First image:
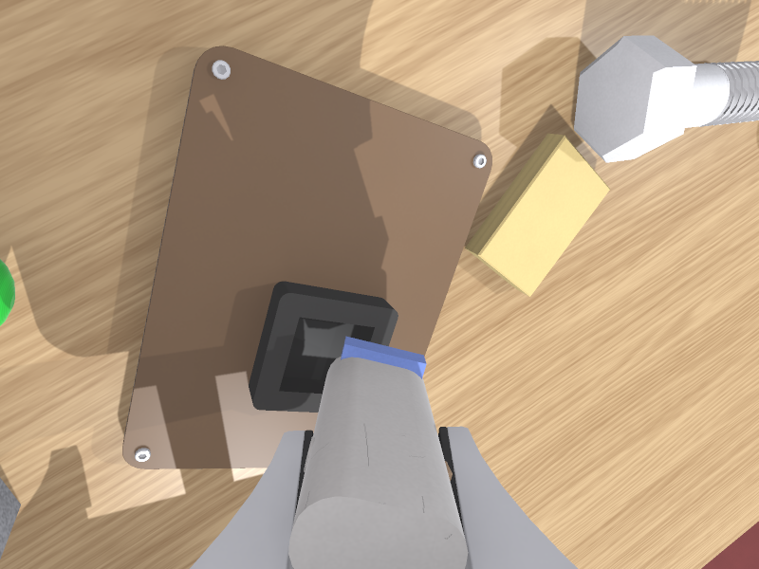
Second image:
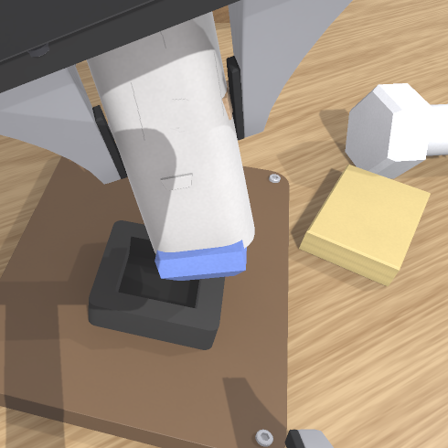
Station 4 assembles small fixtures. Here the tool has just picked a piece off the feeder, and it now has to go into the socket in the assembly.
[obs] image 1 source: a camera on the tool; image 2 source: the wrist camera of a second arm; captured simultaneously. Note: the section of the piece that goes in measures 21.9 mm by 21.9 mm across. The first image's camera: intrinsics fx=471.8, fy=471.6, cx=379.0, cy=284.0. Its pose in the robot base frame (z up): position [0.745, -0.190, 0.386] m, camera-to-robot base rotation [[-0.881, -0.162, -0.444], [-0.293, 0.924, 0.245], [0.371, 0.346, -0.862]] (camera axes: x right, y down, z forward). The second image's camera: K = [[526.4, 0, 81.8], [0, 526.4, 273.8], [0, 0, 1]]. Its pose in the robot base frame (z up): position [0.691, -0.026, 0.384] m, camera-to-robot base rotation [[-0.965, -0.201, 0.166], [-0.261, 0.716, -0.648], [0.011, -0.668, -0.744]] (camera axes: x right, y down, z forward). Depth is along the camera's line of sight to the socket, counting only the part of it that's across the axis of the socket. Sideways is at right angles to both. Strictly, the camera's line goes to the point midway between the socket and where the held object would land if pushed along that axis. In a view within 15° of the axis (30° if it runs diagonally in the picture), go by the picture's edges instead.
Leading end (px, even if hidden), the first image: (374, 374)
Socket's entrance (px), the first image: (327, 358)
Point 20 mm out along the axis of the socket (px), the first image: (349, 397)
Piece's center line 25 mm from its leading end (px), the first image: (375, 418)
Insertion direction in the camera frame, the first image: [-0.37, -0.35, 0.86]
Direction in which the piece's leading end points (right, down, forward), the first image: [-0.02, -0.22, 0.98]
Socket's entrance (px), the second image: (162, 270)
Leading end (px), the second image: (209, 260)
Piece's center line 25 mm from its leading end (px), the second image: (188, 186)
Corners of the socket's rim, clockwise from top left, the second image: (131, 236), (206, 250), (196, 308), (114, 291)
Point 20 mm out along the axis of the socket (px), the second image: (171, 219)
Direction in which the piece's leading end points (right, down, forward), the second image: [0.35, 0.72, 0.60]
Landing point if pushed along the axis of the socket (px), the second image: (204, 278)
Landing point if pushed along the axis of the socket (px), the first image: (365, 361)
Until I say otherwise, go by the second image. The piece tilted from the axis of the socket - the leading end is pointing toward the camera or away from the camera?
Toward
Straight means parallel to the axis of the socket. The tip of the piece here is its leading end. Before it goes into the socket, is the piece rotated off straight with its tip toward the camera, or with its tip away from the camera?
It's rotated with its tip toward the camera.
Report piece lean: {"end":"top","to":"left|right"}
{"end":"top","to":"left"}
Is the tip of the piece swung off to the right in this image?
Yes.
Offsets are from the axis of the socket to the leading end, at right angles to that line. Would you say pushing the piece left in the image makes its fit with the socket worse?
No
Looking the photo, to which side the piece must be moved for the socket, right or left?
Left
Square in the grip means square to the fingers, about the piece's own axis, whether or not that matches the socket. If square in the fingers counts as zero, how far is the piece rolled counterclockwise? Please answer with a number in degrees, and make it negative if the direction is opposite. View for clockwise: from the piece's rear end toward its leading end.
-16
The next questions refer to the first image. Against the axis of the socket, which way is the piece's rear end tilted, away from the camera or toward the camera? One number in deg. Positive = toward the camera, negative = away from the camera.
18
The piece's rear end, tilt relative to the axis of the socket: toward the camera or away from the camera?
Toward
